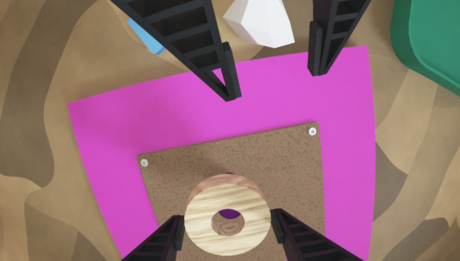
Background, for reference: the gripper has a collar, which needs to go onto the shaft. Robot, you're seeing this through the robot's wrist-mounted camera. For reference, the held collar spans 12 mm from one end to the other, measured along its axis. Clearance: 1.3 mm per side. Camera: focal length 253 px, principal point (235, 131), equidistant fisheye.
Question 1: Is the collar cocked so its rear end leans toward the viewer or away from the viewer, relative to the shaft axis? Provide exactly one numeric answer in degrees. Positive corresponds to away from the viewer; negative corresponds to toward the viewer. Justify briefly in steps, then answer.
If it were straight, the collar would be seen about 31° from end-on
It's seen about 31° from end-on
Its rear end leans 31 - 31 = 0°
=> 0
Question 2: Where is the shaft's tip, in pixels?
(230, 208)
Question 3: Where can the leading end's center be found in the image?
(226, 210)
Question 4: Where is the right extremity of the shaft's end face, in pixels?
(243, 207)
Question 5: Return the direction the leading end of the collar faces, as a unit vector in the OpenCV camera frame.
[-0.06, -0.22, 0.97]
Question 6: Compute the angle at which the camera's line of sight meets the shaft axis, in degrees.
30°
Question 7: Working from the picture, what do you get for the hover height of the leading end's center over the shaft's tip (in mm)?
1.9 mm
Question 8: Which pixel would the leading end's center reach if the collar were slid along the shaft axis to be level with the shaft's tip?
(226, 208)
